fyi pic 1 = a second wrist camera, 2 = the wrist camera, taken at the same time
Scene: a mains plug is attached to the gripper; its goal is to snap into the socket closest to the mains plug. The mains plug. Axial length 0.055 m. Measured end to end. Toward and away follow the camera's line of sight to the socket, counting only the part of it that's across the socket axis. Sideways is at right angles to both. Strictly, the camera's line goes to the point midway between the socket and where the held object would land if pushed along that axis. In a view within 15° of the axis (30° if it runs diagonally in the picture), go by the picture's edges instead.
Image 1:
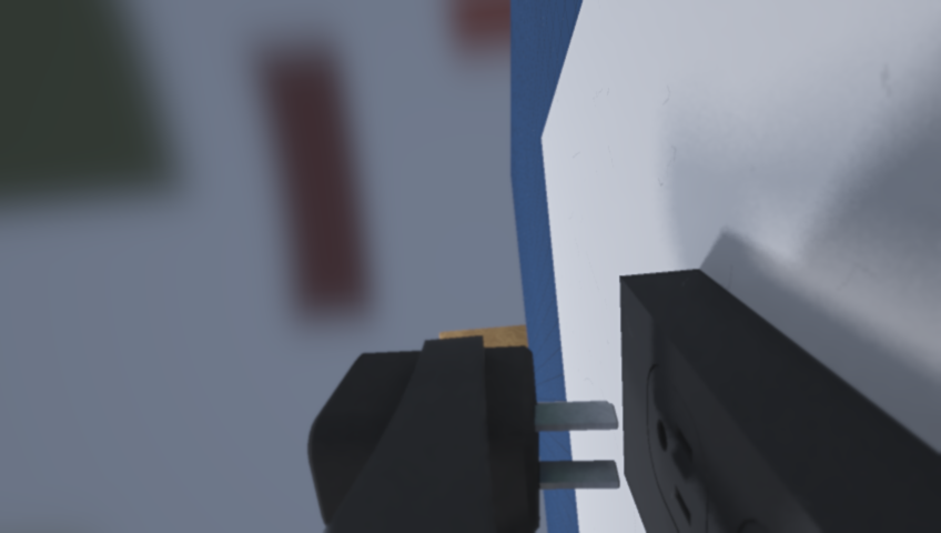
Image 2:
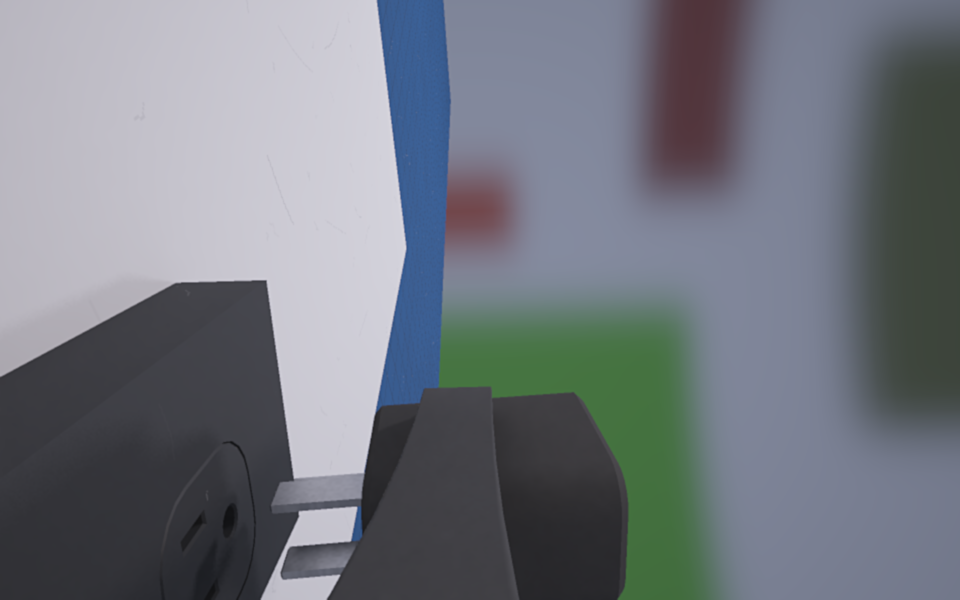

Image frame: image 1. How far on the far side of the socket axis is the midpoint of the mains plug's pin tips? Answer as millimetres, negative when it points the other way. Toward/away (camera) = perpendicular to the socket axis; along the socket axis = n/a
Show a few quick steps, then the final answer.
Image 1: leading end at (613, 428), socket at (672, 455)
Image 2: leading end at (286, 511), socket at (215, 545)
Let g be the gap along the axis, d the offset away from image 1's camera, and s the offset downward in image 1
s ≈ -5.4 mm
In image 1 it looks 10.0 mm out along the axis: 0.96 g + 0.26 d + 0.01 s = 10.0
In image 2 it looks -5.2 mm across the axis (down is positive): -0.97 d - 0.25 s = -5.2
Solving: g = 8.6 mm, d = 6.8 mm
Answer: +6.8

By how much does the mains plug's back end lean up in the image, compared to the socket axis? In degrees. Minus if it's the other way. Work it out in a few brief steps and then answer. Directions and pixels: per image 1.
Leading end at (613, 428)
50 mm back along its center line: (368, 434)
If it were straight, that would be at (362, 448)
The difference has a component of 14.1 px up in the image
At about 5.16 px/mm, that's 14.1 / 5.16 = 2.7 mm
Its back end leans asin(2.7 / 50) = 3° that way, so its leading end points down in the image
Answer: +3

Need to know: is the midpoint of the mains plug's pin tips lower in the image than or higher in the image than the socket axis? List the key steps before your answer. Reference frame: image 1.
Leading end at (613, 428), socket at (672, 455)
Gap along the axis ≈ 8.5 mm
Pushed straight in, it lands at (657, 425)
Its miss has a component of 30.7 px up in the image
Scale that way ≈ 5.71 px/mm
Offset = 30.7 / 5.71 = 5.4 mm
Answer: higher

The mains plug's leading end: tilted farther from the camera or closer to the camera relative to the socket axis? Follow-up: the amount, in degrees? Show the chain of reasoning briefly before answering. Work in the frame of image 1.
Leading end at (613, 428)
50 mm back along its center line: (368, 434)
If it were straight, that would be at (362, 448)
The difference has a component of 5.2 px farther from the camera
At about 1.32 px/mm, that's 5.2 / 1.32 = 3.9 mm
Its back end leans asin(3.9 / 50) = 4° that way, so its leading end points closer to the camera
Answer: closer, 4 degrees
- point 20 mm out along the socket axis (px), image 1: (561, 463)
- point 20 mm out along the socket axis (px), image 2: (340, 542)
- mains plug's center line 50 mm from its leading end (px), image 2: (570, 488)
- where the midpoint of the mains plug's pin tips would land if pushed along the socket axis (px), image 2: (237, 512)

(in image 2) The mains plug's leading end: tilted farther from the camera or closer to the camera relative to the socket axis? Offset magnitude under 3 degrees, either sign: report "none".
closer

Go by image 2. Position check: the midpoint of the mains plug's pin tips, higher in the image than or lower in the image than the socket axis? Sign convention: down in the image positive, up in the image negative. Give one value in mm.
-5.0

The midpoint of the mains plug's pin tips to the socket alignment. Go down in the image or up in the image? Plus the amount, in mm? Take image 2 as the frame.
down, 5.0 mm
